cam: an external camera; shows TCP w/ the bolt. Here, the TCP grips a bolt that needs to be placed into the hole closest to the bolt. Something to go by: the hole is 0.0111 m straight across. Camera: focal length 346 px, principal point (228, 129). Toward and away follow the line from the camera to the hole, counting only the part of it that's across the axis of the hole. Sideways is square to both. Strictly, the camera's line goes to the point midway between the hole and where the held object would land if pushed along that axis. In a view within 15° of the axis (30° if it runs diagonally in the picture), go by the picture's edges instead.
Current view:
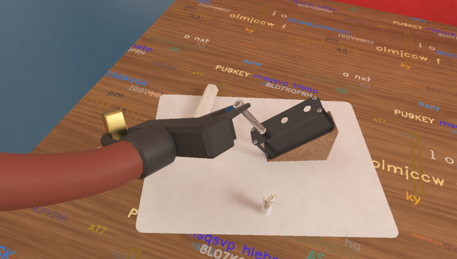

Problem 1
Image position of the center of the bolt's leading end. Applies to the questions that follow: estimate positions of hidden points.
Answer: (261, 129)
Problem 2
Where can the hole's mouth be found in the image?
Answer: (262, 130)
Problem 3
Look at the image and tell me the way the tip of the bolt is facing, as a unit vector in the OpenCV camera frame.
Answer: [0.56, 0.53, 0.64]
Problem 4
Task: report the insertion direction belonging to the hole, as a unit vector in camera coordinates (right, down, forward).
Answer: [0.56, 0.53, 0.64]
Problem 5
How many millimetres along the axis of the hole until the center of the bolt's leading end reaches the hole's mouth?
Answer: 1.7 mm
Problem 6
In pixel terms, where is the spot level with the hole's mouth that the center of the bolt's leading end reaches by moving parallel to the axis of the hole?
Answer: (262, 130)
